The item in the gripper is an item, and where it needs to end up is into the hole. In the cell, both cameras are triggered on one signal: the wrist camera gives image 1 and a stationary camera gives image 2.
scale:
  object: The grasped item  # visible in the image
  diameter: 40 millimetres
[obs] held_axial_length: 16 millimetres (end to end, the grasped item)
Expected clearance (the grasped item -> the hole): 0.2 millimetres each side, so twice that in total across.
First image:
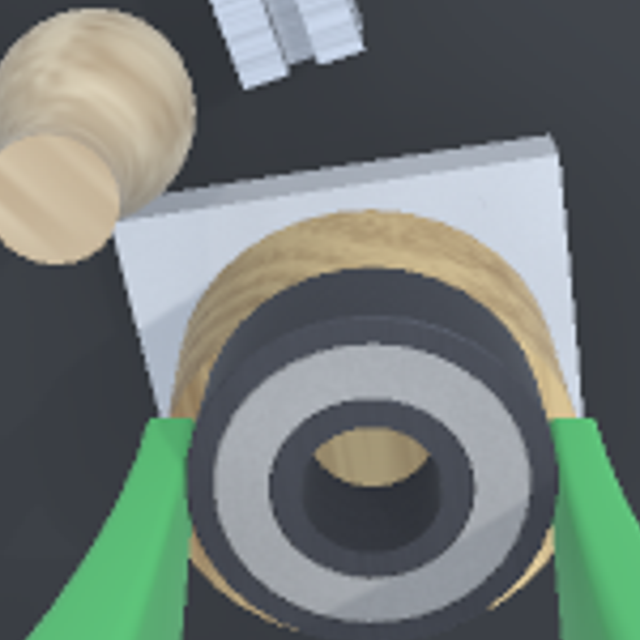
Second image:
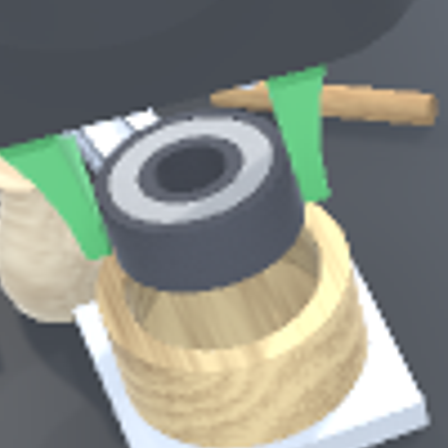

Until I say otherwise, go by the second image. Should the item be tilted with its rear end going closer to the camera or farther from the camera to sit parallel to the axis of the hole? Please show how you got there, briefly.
If it were straight, the item would be seen about 46° from end-on
It's seen about 54° from end-on
Its rear end leans 54 - 46 = 8° farther from the camera, so its leading end points closer to the camera
Answer: Closer
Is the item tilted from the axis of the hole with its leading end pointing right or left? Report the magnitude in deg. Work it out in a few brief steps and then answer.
Leading end at [210, 229]
10 mm back along its center line: [197, 191]
If it were straight, that would be at [200, 194]
The difference has a component of 1.5 px left
At about 4.96 px/mm, that's 1.5 / 4.96 = 0.3 mm
Its rear end leans asin(0.3 / 10) = 2° that way, so its leading end points right
Answer: Right, 2 degrees
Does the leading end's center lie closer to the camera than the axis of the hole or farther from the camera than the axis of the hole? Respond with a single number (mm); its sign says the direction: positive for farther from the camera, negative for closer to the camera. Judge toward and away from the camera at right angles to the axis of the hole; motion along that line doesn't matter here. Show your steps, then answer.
The second image: leading end at [210, 229], hole at [222, 275]
The first image: leading end at [371, 428], hole at [373, 482]
Let g be the gap along the axis, d the offset away from the second image's camera, and s the offset to the right in the second image
s ≈ 0.1 mm
In the second image it looks 9.8 mm out along the axis: 0.71 g + 0.7 d = 9.8
In the first image it looks -6.3 mm out along the axis: 0.58 g - 0.82 d + 0.01 s = -6.3
Solving: g = 3.7 mm, d = 10.3 mm
Answer: +10.3
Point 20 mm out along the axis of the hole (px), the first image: [379, 585]
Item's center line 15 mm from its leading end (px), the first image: [371, 489]
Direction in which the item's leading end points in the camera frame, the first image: [0.00, -0.30, 0.95]
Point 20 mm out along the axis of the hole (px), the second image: [203, 206]
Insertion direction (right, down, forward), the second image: [0.07, 0.59, 0.81]
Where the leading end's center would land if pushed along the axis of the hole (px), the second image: [213, 241]
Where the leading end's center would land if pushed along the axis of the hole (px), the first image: [370, 412]
